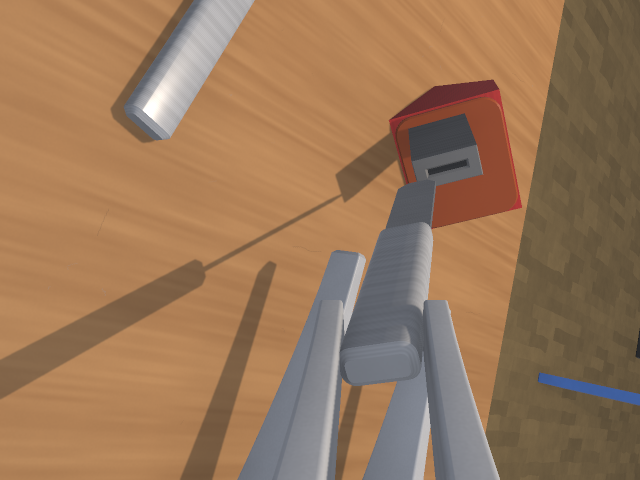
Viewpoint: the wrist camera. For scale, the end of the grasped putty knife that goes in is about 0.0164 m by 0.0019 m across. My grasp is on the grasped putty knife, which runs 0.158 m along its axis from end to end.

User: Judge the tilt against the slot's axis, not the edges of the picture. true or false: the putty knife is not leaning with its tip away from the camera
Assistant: false

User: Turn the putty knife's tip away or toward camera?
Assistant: toward

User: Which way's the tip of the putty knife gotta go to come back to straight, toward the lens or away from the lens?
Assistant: Toward

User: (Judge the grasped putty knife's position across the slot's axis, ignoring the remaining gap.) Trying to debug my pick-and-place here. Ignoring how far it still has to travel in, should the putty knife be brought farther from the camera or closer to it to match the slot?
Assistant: Closer

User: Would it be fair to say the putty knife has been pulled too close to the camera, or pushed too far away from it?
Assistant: pushed

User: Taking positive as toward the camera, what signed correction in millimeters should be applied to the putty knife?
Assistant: +3.8 mm

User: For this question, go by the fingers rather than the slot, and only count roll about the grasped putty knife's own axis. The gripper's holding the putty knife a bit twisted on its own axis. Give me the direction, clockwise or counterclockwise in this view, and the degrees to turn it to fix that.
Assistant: Clockwise, 13°

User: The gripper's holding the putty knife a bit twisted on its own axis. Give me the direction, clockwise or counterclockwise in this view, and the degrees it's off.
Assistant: Counterclockwise, 13°

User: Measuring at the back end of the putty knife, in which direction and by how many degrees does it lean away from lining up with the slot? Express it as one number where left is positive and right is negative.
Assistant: +4°

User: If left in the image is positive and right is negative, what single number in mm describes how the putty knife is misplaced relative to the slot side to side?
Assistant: +13.7 mm

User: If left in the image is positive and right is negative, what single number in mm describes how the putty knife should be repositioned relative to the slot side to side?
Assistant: -13.7 mm

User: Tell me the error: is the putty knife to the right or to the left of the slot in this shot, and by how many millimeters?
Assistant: To the left, 13.7 millimeters
